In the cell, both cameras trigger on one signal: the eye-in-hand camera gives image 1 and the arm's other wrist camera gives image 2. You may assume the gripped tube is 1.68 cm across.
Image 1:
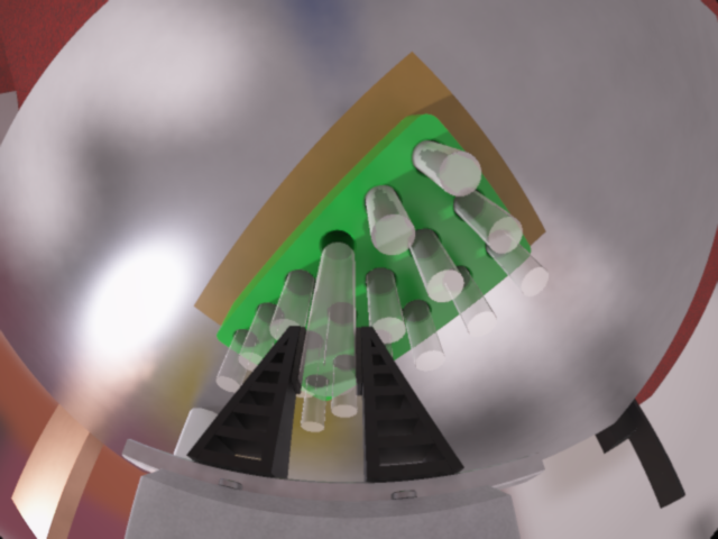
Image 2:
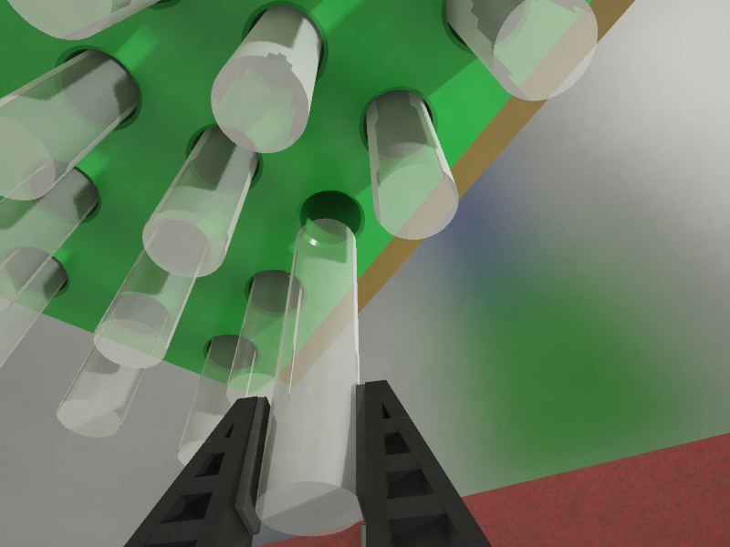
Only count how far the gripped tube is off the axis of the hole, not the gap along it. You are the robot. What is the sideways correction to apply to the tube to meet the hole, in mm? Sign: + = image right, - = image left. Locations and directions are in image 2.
+0.8 mm
